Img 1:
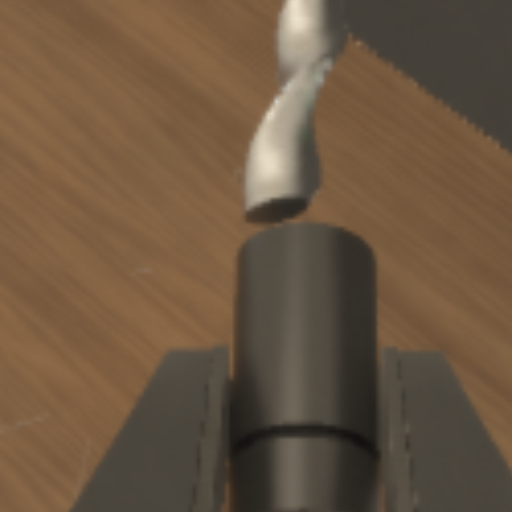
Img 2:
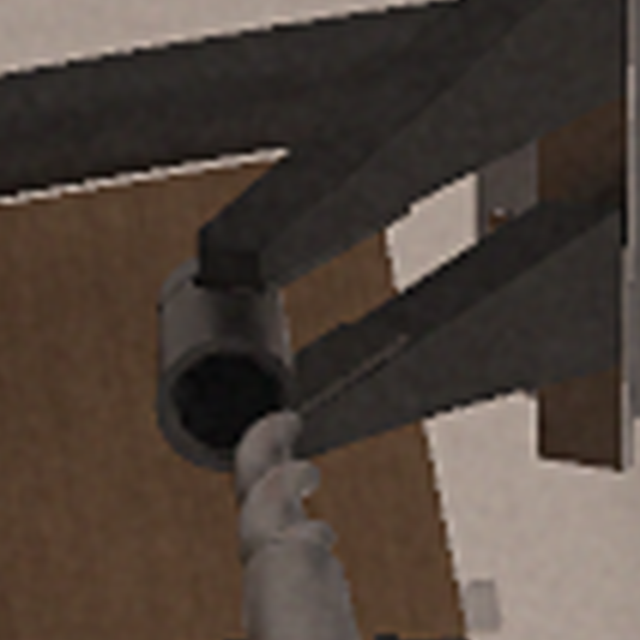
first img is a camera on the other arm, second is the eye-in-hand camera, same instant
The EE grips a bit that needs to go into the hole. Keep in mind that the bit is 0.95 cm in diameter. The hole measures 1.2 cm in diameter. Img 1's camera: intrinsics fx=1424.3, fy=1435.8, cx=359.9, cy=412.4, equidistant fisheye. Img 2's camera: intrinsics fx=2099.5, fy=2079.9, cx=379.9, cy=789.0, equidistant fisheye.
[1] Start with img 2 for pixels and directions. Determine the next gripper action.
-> Tilt the bit's rear end 8 degrees farther from the camera, pivoting on its leading end. Shift the bit 5 mm left and 4 mm closer to the camera. Then guide it straight in.
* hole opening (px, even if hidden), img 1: (306, 263)
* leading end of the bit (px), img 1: (276, 210)
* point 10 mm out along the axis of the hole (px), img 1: (306, 196)
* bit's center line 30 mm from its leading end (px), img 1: (314, 30)
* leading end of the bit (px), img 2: (271, 444)
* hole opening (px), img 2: (227, 405)
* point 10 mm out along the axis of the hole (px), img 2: (229, 436)
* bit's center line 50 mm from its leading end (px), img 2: (290, 569)
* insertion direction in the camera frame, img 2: [-0.09, -0.52, 0.85]
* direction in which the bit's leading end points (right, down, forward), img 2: [-0.08, -0.39, 0.92]
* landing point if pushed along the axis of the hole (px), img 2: (269, 431)
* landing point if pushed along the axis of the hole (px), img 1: (275, 240)
